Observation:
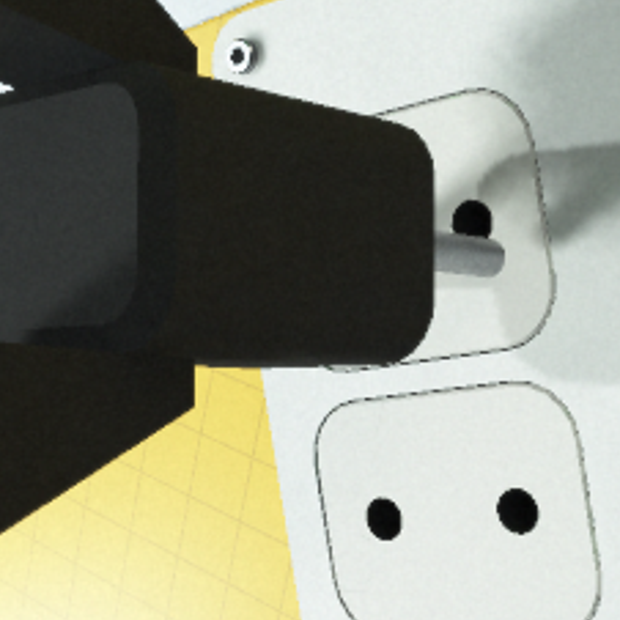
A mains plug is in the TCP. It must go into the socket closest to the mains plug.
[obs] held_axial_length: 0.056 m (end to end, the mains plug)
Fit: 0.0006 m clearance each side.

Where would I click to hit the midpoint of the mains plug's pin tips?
[424, 264]
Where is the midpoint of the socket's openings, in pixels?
[404, 236]
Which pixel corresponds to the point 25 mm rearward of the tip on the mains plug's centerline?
[277, 245]
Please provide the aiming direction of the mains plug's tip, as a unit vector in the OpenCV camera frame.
[0.68, 0.03, 0.73]
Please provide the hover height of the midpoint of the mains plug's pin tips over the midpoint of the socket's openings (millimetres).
3.1
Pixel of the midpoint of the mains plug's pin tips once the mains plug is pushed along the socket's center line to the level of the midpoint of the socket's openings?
[437, 263]
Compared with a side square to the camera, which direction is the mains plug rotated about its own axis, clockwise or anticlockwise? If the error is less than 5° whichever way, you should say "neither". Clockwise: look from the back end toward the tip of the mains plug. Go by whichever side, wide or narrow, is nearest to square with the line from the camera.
anticlockwise
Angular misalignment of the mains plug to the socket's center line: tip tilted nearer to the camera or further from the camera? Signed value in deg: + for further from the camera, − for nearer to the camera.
-5
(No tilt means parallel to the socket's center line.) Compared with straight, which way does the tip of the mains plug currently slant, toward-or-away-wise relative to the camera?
Toward the camera
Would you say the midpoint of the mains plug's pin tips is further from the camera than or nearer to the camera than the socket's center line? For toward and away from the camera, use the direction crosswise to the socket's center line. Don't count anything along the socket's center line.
nearer
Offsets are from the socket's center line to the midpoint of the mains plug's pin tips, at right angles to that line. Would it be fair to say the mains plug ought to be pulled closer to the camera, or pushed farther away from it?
pushed
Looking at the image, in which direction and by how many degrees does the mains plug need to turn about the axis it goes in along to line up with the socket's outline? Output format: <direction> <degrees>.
counterclockwise 5
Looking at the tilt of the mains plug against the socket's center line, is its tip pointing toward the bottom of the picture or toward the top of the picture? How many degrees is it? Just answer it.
8° down
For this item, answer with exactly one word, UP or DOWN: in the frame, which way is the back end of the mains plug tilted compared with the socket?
UP
